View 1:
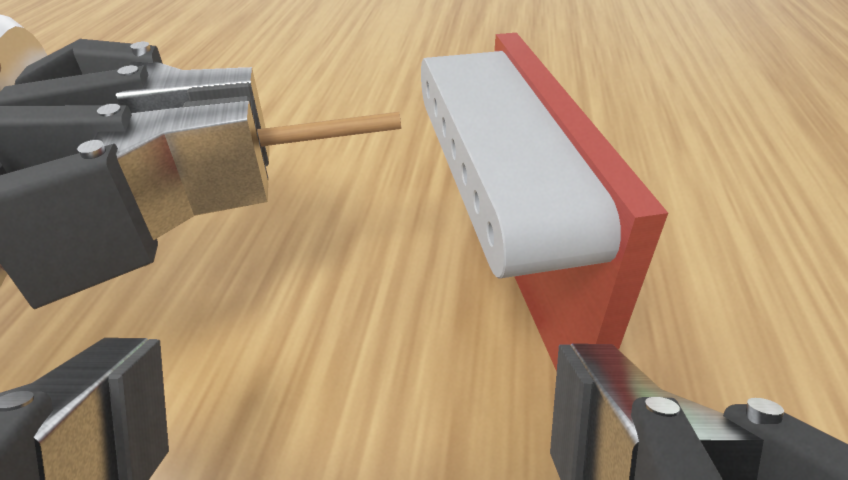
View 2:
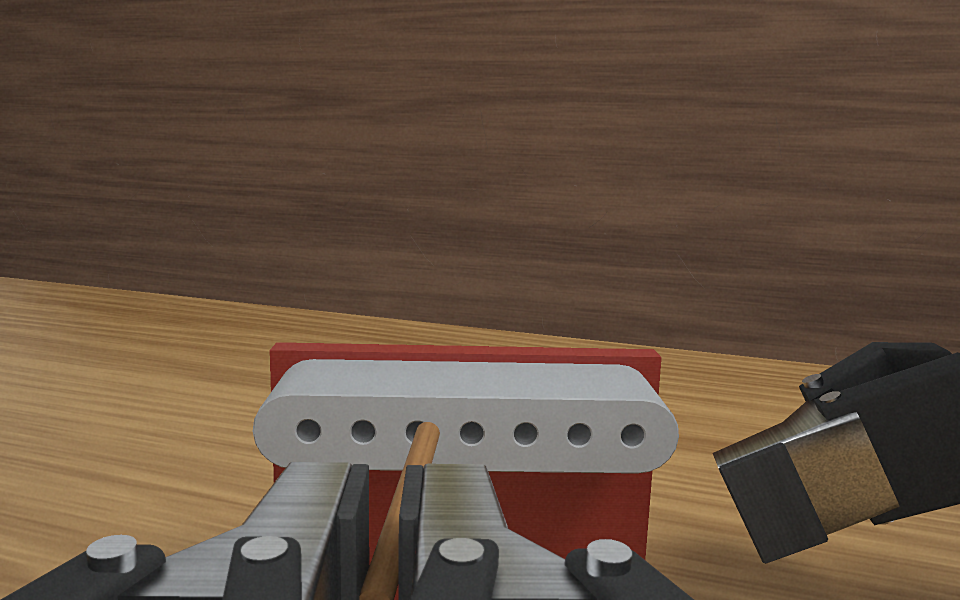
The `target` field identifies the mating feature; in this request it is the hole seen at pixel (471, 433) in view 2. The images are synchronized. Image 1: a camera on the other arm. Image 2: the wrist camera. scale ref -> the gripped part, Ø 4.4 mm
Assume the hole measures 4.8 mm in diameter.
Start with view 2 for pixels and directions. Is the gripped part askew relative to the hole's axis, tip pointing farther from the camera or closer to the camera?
Closer
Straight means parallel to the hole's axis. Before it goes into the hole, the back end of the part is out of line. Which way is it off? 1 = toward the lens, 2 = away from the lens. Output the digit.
2
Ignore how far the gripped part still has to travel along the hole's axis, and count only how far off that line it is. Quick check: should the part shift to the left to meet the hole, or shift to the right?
It should shift to the right.
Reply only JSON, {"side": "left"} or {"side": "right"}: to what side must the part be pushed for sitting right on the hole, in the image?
{"side": "right"}
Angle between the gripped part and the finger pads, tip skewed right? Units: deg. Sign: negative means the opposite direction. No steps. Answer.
6
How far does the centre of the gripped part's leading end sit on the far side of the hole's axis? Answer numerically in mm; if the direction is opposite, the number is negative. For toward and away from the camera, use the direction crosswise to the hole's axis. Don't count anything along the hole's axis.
-5.0
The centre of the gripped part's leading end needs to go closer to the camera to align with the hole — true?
No
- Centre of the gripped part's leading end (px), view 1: (400, 120)
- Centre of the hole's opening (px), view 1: (453, 149)
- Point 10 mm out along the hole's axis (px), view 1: (414, 153)
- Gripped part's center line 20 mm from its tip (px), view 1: (322, 130)
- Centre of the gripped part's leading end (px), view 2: (428, 432)
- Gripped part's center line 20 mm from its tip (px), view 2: (410, 489)
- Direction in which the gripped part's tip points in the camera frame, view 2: [0.08, -0.29, 0.95]
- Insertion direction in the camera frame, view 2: [-0.03, -0.21, 0.98]
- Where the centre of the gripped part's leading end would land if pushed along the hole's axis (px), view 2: (430, 409)
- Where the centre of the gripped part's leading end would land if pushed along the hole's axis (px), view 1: (446, 115)
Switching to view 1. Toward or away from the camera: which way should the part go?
Toward the camera
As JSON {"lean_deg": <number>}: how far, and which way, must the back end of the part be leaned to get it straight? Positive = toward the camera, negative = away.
{"lean_deg": 8}
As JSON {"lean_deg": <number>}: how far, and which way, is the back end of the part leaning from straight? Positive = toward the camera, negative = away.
{"lean_deg": -8}
